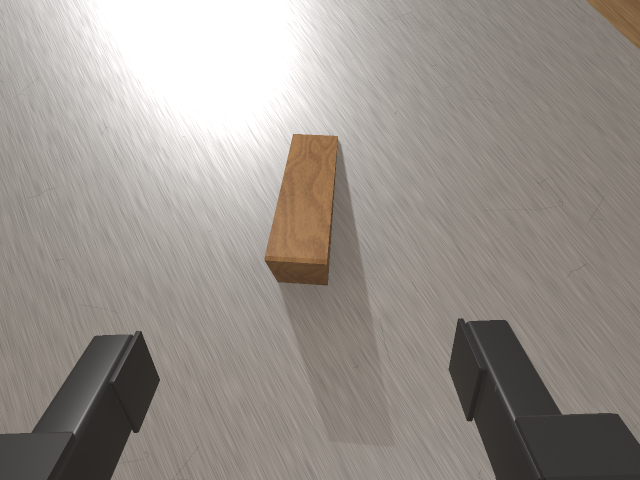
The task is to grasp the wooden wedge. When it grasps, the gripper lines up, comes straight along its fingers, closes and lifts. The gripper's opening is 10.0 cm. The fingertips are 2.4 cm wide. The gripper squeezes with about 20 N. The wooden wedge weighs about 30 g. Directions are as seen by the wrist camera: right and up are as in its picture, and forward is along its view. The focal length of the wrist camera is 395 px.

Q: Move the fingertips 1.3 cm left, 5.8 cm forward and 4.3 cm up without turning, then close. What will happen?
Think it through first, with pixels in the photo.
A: Open fingertips: (175, 230) and (384, 221)
Their height above the table: 2.0 cm
Way in: clear.
The fingers overlap it by 3.4 cm from their tips.
Width at the pads: 2.8 cm
Once gripped, the pads press on it head-on.
Weight: about 30 g
Center of mass: (306, 217)
The pads can hold that.
Answer: It's held firmly, and lifts cleanly.

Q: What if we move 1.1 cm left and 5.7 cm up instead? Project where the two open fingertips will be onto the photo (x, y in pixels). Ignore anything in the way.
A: (118, 184) and (418, 170)

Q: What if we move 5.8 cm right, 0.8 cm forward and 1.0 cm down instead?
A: (326, 377) and (612, 366)

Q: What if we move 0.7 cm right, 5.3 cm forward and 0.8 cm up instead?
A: (214, 305) and (428, 296)

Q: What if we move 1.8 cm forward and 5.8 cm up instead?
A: (171, 188) and (436, 176)

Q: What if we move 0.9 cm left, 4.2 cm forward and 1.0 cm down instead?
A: (172, 349) and (400, 341)

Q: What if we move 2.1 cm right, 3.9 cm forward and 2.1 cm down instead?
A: (239, 377) and (471, 369)

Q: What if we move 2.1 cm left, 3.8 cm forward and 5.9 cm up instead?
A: (140, 193) and (374, 182)
